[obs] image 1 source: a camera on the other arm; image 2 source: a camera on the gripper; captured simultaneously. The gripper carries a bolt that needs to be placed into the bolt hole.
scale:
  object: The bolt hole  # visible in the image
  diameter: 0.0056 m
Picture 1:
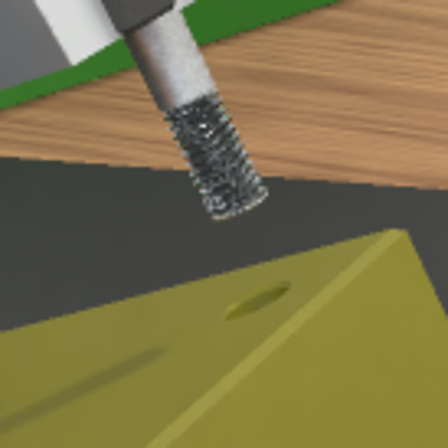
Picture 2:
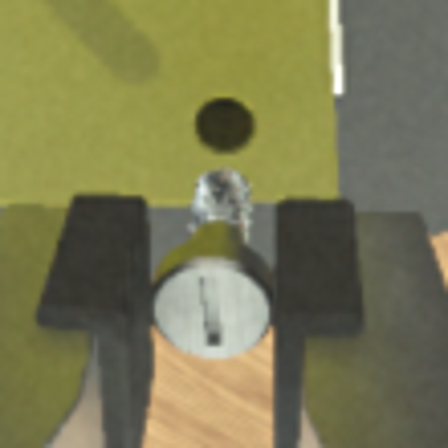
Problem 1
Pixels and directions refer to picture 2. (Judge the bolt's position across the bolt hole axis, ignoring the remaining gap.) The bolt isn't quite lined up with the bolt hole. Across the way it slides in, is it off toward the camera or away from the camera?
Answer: away
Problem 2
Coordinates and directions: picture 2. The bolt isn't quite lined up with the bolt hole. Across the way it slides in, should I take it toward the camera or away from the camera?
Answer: toward
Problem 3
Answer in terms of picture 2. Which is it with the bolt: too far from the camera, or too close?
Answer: Too far from the camera, 3 mm.
